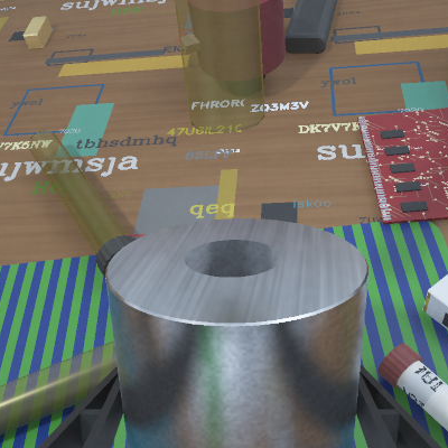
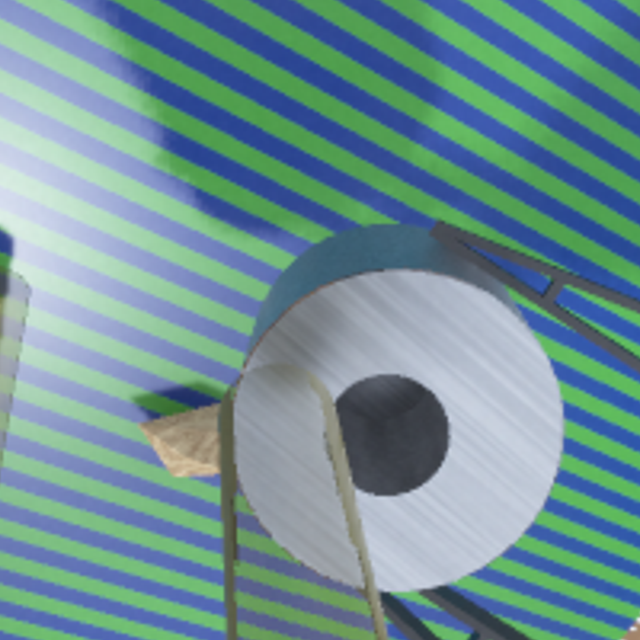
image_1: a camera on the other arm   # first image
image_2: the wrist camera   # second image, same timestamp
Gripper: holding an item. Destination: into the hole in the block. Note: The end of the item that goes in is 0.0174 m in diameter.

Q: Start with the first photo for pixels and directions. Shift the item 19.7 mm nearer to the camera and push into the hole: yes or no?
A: No. Swing the item's tail end 4 degrees to the right and 8 degrees further from the camera, pivoting on its tip. Then make that move, and slide it straight in.
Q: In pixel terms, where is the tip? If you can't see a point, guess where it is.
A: (227, 121)
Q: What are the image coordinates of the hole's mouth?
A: (232, 257)
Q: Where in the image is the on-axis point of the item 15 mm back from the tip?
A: (221, 53)
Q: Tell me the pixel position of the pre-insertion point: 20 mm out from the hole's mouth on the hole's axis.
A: (230, 166)
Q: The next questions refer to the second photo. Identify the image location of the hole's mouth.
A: (387, 435)
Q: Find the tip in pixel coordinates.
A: (277, 416)
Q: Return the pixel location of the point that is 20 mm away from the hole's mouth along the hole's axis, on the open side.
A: (390, 469)
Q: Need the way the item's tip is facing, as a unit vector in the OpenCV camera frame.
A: [-0.10, -0.41, 0.91]
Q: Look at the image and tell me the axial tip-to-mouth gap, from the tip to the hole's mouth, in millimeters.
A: 25.8 mm
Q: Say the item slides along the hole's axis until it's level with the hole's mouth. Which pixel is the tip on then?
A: (283, 377)
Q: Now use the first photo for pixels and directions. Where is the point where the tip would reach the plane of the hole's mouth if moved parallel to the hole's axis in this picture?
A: (230, 226)
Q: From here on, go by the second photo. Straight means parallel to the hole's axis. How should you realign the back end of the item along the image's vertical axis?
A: Tilt it up
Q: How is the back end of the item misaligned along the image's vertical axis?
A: Tilted down
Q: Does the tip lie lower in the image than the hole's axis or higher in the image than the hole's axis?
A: higher
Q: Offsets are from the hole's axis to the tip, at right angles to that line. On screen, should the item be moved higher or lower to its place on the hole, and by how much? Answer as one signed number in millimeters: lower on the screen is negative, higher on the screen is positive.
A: -9.9 mm
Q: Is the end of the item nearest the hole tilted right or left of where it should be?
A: left
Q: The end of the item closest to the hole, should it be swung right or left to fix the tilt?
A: It should be swung right.
